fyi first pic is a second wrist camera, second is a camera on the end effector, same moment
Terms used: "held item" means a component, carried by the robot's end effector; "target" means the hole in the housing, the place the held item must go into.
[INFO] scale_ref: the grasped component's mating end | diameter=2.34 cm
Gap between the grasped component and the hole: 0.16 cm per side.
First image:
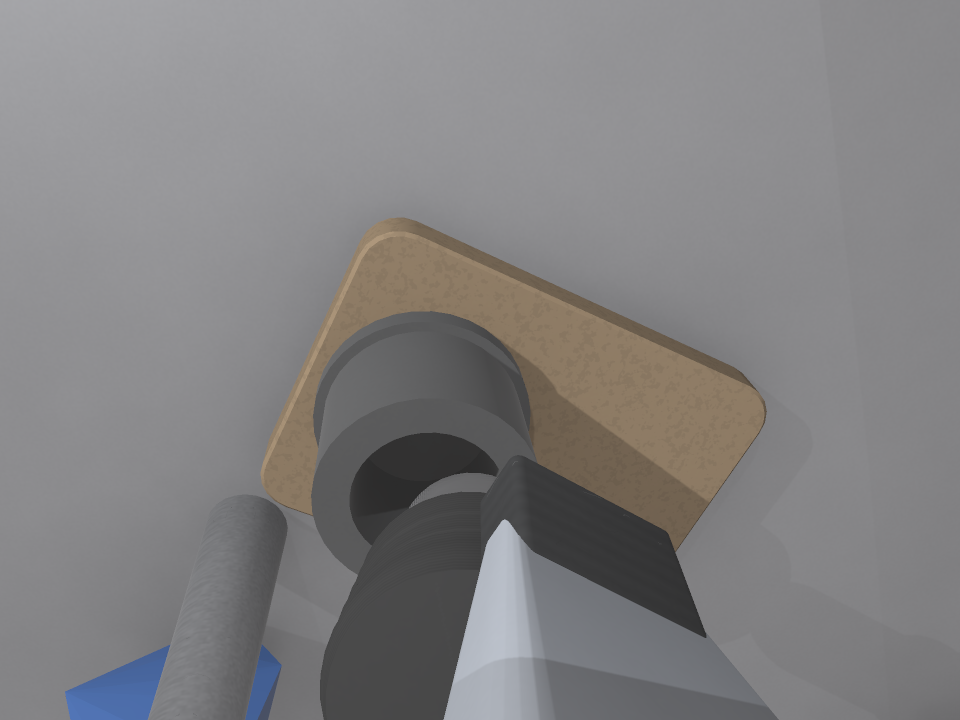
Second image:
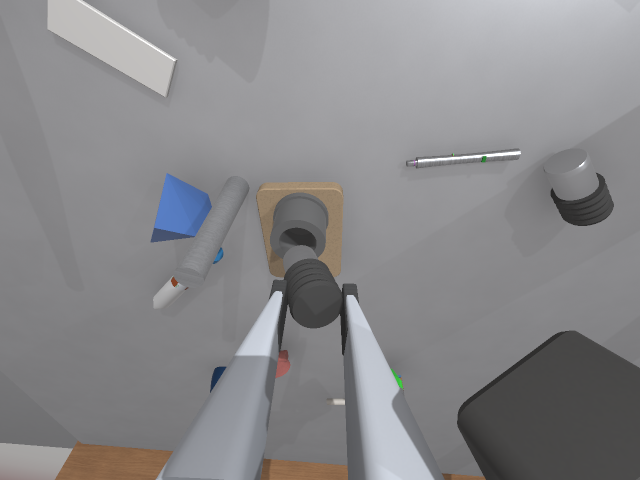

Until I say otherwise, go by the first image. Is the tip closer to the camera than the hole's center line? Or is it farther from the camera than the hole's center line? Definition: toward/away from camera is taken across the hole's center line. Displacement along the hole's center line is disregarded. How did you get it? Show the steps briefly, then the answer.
The first image: tip at [471, 542], hole at [428, 500]
The second image: tip at [299, 259], hole at [297, 242]
Let g be the gap along the axis, d the offset away from the first image's camera, and s the offset to the right in the first image
s ≈ 6.5 mm
In the first image it looks 7.2 mm out along the axis: 0.56 g + 0.83 d - 0.03 s = 7.2
In the second image it looks 2.9 mm across the axis (right is positive): -0.76 d + 0.65 s = 2.9
Solving: g = 10.6 mm, d = 1.7 mm
Answer: Farther
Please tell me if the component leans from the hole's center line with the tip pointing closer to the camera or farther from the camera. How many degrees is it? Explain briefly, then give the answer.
Tip at [471, 542]
30 mm back along its center line: [468, 612]
If it were straight, that would be at [491, 686]
The difference has a component of 64.1 px closer to the camera
At about 5.98 px/mm, that's 64.1 / 5.98 = 10.7 mm
Its rear end leans asin(10.7 / 30) = 21° that way, so its tip points farther from the camera
Answer: 21 deg farther
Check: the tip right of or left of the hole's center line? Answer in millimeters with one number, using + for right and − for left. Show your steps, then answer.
Tip at [471, 542], hole at [428, 500]
Gap along the axis ≈ 10.5 mm
Pushed straight in, it lands at [466, 505]
Its miss has a component of 37.9 px right
Scale that way ≈ 5.85 px/mm
Offset = 37.9 / 5.85 = 6.5 mm
Answer: 6.5
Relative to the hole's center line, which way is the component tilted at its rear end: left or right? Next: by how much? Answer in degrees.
4 deg left
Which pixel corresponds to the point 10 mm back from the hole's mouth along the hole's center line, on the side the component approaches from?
[430, 536]
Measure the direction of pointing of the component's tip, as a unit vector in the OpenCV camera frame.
[0.00, -0.08, 1.00]
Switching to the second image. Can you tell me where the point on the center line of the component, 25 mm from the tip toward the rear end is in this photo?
[306, 278]
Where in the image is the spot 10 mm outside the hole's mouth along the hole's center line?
[296, 252]
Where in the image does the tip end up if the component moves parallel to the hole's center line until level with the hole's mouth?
[300, 249]
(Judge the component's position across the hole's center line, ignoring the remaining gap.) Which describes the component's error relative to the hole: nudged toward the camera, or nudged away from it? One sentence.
It's nudged away from the camera.
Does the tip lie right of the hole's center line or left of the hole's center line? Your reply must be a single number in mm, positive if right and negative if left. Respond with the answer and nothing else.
2.8
